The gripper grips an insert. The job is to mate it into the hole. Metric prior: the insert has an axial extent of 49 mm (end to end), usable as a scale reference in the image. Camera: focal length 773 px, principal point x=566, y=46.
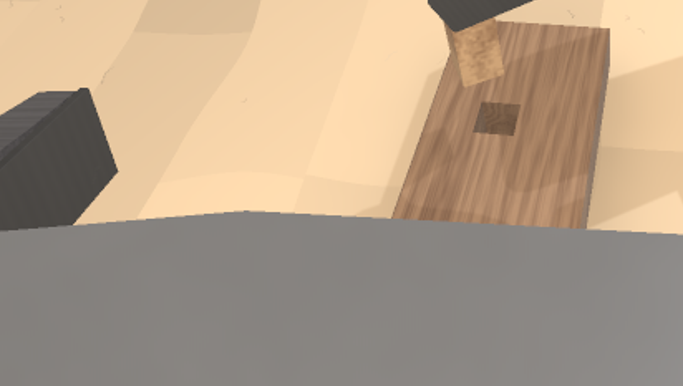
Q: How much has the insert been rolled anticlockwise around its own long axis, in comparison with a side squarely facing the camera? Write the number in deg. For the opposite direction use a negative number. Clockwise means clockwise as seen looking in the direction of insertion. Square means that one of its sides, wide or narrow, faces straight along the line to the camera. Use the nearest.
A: 10

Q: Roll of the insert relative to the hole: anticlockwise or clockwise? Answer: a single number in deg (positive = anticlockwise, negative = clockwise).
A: 31

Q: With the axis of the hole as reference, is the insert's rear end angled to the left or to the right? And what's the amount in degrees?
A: 1 degree left

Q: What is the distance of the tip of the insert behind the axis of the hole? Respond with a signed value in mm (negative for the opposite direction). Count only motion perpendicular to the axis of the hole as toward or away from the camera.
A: 2.7

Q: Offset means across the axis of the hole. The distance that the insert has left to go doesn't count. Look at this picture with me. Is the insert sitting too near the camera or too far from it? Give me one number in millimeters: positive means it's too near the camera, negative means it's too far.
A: -2.7 mm

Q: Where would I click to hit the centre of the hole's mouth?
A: x=497, y=118

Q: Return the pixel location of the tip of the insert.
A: x=477, y=68

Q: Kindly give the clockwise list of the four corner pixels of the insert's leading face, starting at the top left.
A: x=452, y=61, x=491, y=49, x=504, y=74, x=464, y=87

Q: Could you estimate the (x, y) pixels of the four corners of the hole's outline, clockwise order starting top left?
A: x=481, y=101, x=521, y=104, x=513, y=135, x=472, y=132

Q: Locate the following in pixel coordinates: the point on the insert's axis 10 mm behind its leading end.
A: x=472, y=40

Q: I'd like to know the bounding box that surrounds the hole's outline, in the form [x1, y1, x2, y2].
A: [472, 101, 521, 135]

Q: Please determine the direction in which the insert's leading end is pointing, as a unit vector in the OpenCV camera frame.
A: [0.07, 0.75, 0.66]

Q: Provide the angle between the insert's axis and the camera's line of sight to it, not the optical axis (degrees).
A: 48

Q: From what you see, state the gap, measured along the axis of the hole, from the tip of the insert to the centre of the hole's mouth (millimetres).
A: 18.9

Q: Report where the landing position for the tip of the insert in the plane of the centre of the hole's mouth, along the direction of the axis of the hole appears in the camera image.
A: x=485, y=113
